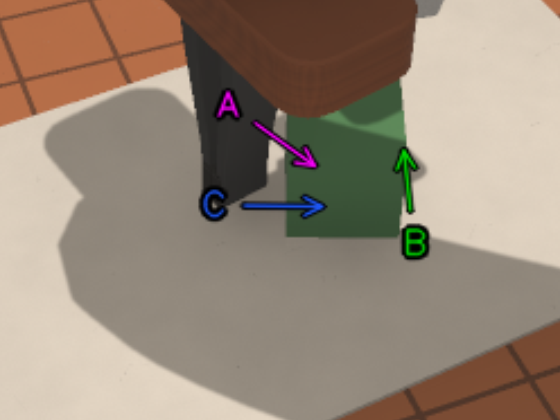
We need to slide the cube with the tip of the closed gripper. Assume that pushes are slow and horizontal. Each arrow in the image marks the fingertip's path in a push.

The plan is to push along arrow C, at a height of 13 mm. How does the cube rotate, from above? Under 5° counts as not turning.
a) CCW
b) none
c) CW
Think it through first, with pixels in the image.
The push goes from [243, 205] to [322, 206].
In the image, it goes mostly right.
The center of mass is at [343, 157]. Projected to the push's height, it's at [341, 176].
The push's line passes below the center of mass.
Pushing right, below the center of mass, turns it counterclockwise.
Answer: a
